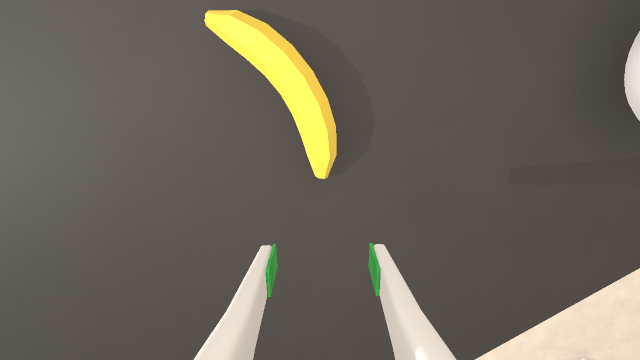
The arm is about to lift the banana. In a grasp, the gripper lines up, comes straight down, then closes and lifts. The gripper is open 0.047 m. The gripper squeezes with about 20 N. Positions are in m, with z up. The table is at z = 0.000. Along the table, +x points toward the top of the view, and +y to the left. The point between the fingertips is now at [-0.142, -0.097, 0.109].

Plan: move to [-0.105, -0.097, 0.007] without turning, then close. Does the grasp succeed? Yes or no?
Yes
